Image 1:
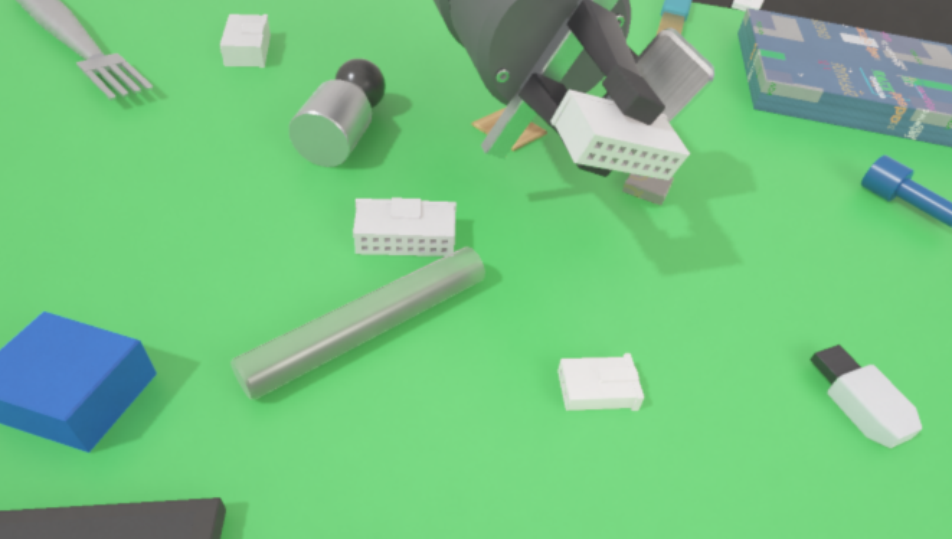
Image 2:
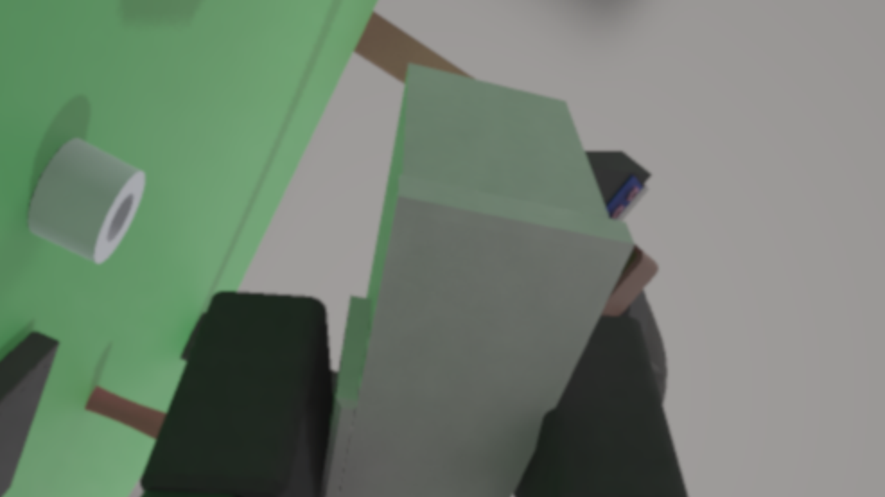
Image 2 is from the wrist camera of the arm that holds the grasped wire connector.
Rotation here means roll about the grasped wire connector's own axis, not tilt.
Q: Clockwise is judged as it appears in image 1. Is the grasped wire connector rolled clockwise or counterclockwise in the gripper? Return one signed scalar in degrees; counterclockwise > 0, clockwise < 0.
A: 9
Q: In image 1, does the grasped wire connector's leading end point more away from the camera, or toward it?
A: toward
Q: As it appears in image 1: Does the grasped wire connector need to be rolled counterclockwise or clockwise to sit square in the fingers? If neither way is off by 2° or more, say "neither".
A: clockwise
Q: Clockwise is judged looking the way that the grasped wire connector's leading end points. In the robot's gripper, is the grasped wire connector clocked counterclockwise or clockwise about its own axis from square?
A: clockwise
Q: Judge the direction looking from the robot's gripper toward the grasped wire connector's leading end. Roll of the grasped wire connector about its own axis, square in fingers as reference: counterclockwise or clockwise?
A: clockwise
